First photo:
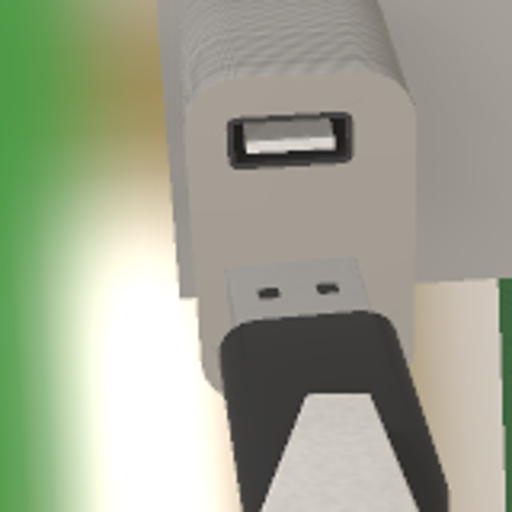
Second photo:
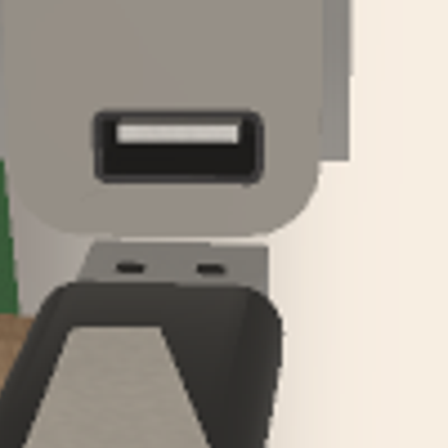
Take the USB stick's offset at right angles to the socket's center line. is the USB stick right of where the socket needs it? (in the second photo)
yes
